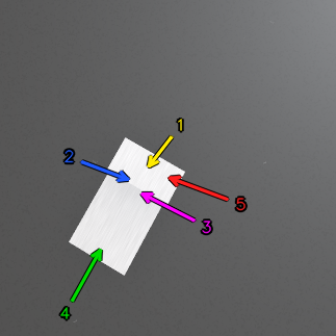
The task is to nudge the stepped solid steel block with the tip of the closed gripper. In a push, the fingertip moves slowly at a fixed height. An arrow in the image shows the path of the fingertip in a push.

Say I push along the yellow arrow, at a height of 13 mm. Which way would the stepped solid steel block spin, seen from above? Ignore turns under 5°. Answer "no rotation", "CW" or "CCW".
no rotation
